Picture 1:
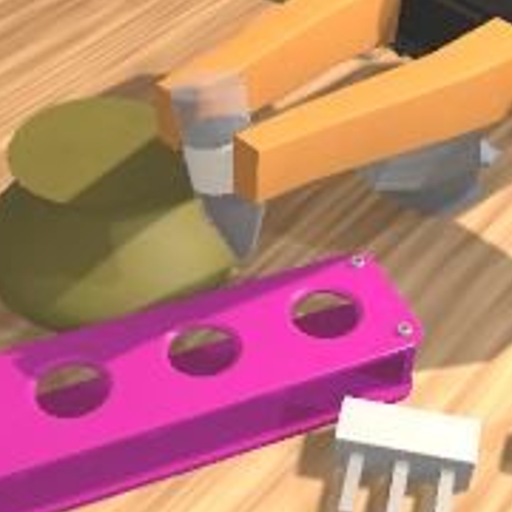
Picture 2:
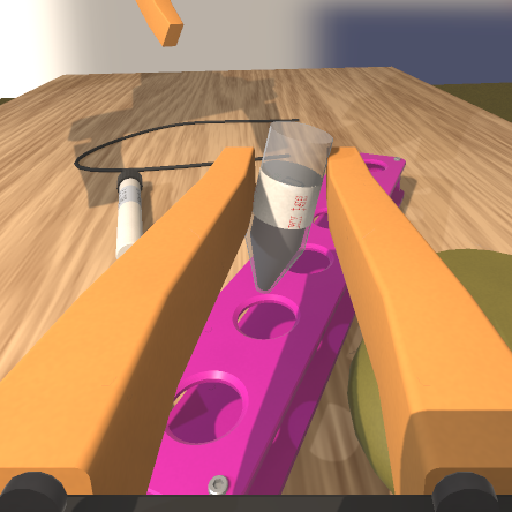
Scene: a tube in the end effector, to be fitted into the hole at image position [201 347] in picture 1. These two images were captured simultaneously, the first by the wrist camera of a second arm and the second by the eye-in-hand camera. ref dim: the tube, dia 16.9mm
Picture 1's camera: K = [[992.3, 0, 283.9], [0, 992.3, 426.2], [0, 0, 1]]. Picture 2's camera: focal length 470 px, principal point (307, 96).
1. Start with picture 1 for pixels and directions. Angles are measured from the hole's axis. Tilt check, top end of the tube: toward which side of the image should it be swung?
Right
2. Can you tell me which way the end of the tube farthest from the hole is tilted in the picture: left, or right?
Left
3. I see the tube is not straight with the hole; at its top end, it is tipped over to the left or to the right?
It is tipped to the left.
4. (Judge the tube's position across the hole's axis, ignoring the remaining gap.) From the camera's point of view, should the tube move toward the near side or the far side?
Toward the near side.
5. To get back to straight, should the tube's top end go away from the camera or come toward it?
Toward
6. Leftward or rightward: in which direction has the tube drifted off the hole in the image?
Rightward
